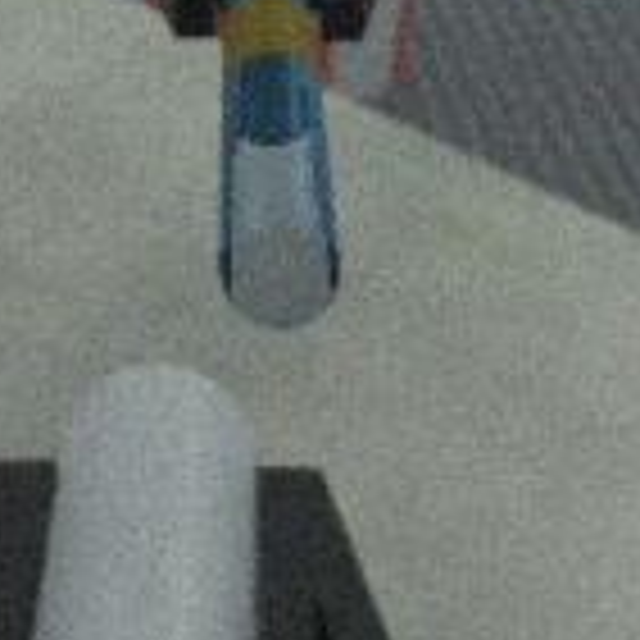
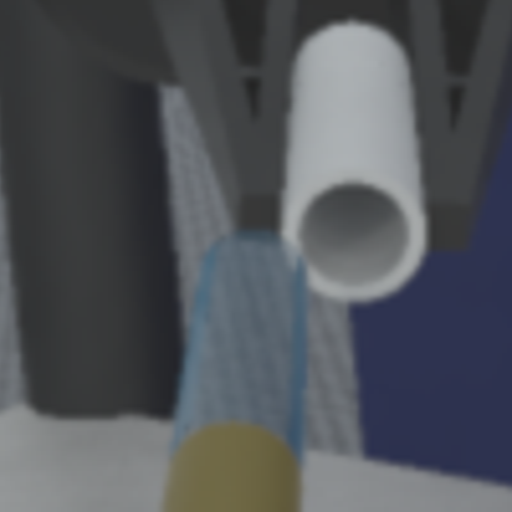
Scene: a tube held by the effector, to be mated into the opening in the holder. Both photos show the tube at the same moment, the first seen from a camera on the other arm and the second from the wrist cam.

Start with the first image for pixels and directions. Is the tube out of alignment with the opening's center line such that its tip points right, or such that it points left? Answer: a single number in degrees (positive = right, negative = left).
0
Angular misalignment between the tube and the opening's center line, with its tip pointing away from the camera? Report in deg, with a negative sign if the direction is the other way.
0
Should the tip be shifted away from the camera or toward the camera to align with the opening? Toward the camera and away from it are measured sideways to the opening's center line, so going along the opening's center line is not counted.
away
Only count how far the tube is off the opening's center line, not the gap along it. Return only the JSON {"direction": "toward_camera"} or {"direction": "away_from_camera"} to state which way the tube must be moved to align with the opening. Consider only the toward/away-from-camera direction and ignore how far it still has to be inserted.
{"direction": "away_from_camera"}
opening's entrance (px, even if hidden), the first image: (158, 450)
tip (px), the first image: (280, 278)
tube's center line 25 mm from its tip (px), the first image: (273, 144)
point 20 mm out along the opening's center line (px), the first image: (168, 308)
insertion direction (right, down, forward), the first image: [-0.16, 0.29, -0.94]
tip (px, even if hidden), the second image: (253, 276)
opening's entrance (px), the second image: (353, 234)
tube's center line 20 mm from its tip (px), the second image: (243, 383)
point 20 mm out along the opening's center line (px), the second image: (355, 326)
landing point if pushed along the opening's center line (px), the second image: (261, 195)
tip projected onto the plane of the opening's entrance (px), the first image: (285, 409)
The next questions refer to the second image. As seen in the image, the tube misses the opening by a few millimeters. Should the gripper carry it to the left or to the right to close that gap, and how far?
To the right, 7 mm
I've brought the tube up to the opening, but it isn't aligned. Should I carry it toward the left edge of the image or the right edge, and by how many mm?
The right edge, 7 mm
